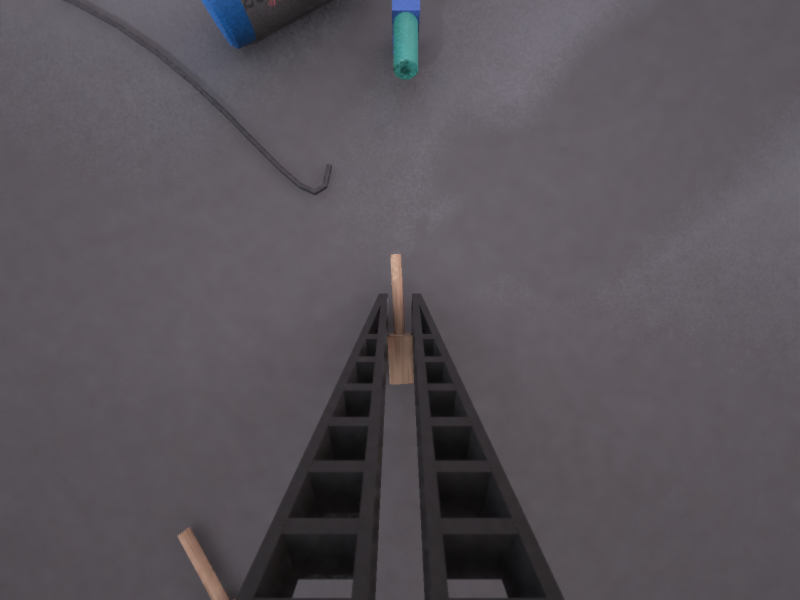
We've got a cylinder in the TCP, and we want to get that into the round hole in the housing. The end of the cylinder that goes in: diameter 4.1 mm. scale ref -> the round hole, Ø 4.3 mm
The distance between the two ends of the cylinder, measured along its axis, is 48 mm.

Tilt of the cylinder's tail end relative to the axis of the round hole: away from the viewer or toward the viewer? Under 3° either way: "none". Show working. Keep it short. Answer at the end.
If it were straight, the cylinder would be seen about 73° from end-on
It's seen about 82° from end-on
Its tail end leans 82 - 73 = 9° away from the viewer, so its tip points toward the viewer
So: Away
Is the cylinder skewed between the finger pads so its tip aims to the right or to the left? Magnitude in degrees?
Left, 3°
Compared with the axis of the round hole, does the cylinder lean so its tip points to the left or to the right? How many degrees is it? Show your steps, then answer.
Tip at (395, 254)
30 mm back along its center line: (399, 334)
If it were straight, that would be at (395, 335)
The difference has a component of 4.2 px to the right
At about 2.72 px/mm, that's 4.2 / 2.72 = 1.5 mm
Its tail end leans asin(1.5 / 30) = 3° that way, so its tip points to the left
So: Left, 3°
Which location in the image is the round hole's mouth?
(405, 70)
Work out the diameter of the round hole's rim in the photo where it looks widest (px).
10 px
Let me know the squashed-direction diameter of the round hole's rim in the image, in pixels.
9 px
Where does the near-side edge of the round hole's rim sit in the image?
(405, 66)
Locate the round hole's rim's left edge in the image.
(400, 70)
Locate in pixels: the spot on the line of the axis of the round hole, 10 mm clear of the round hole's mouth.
(405, 92)
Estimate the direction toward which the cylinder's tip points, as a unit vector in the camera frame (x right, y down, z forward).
[-0.05, -1.00, 0.00]
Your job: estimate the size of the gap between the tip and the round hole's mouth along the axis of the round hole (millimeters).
78.6 mm
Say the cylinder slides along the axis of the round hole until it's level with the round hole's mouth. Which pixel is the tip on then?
(396, 70)
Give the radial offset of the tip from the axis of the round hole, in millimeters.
4.1 mm
